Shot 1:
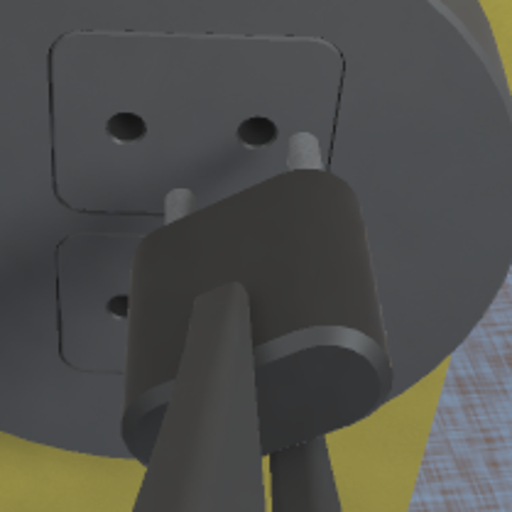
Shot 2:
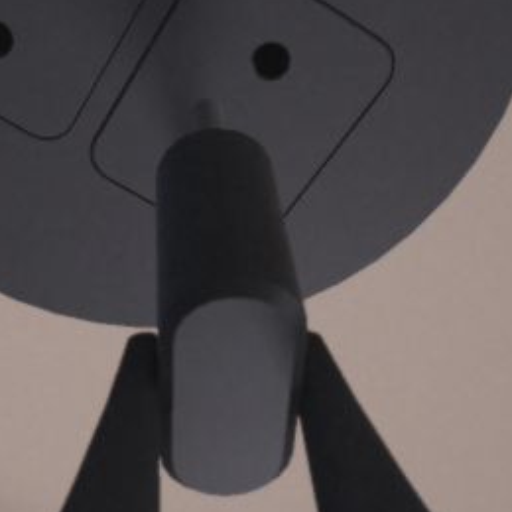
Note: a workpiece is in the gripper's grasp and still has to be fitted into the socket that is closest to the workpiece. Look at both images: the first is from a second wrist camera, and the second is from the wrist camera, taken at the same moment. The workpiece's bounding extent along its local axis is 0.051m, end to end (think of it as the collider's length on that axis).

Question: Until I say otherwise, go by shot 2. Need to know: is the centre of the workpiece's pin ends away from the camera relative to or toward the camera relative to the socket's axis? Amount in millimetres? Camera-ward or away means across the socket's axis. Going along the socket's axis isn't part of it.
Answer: away, 6 mm
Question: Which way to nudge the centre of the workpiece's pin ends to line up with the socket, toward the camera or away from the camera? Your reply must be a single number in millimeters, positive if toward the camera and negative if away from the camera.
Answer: 6
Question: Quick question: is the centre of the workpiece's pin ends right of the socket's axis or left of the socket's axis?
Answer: left
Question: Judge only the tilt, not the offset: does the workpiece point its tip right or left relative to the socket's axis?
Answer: left
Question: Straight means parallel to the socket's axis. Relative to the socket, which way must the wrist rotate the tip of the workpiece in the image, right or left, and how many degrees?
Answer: Right, 6 degrees
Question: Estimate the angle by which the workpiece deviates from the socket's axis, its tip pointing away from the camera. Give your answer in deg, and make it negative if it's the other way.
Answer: -4
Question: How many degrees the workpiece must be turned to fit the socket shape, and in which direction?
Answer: 31° clockwise
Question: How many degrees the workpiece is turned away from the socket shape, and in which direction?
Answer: 31° counterclockwise
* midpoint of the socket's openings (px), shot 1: x=191, y=131
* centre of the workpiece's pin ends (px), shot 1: x=240, y=172
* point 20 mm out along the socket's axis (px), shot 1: x=189, y=221
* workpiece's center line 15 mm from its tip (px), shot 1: x=243, y=232
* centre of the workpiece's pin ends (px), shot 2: x=205, y=170
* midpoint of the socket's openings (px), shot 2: x=235, y=112
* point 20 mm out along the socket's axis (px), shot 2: x=231, y=168
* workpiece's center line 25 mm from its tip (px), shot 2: x=215, y=266
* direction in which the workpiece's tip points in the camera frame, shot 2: [0.00, -0.61, 0.79]
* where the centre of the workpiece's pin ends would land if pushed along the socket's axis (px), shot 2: x=208, y=147
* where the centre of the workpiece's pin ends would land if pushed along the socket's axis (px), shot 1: x=239, y=135
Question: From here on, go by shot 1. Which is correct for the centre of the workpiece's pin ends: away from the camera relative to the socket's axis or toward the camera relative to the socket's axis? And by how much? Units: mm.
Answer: away, 1 mm
